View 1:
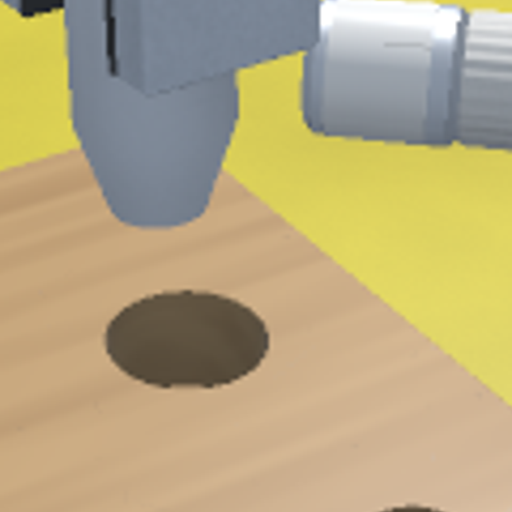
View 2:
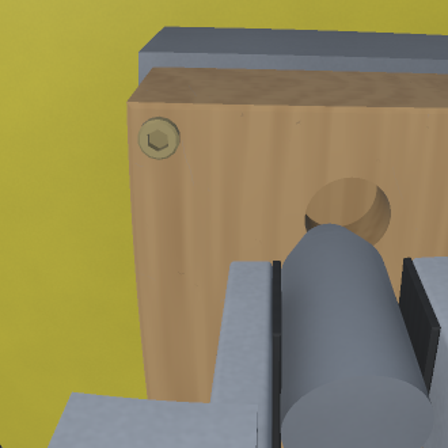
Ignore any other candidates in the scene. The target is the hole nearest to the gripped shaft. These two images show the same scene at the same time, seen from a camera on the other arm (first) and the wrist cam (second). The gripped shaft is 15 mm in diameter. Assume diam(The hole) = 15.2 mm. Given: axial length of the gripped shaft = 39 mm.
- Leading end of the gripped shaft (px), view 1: (158, 204)
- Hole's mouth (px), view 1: (186, 338)
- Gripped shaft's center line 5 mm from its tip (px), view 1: (156, 156)
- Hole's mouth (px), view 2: (348, 217)
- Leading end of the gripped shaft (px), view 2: (327, 249)
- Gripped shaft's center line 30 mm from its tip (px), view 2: (349, 376)
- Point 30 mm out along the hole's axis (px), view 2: (387, 318)
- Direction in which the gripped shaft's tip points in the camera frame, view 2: [0.01, -0.20, 0.98]
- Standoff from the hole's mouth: 11.8 mm
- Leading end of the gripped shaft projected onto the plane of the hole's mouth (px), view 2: (318, 216)
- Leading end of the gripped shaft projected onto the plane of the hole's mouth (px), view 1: (161, 308)
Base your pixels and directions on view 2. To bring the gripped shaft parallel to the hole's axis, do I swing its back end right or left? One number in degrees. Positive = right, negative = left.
3
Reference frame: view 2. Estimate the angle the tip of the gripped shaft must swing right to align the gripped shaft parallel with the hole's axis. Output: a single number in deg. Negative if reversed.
-3
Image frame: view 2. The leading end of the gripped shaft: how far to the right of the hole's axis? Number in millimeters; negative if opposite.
-4.8
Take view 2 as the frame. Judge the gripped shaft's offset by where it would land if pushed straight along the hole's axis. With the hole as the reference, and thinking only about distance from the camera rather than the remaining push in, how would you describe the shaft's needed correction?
Further from the camera
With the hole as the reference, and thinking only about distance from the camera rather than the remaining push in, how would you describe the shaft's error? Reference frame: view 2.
Closer to the camera than the target
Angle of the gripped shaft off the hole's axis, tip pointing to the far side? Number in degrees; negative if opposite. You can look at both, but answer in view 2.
2
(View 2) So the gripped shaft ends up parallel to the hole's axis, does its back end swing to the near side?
No
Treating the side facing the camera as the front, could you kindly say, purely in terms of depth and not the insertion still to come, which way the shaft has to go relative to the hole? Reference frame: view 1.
Toward the front
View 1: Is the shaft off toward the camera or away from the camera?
away from the camera
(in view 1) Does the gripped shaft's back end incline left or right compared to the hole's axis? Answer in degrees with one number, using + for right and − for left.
-1
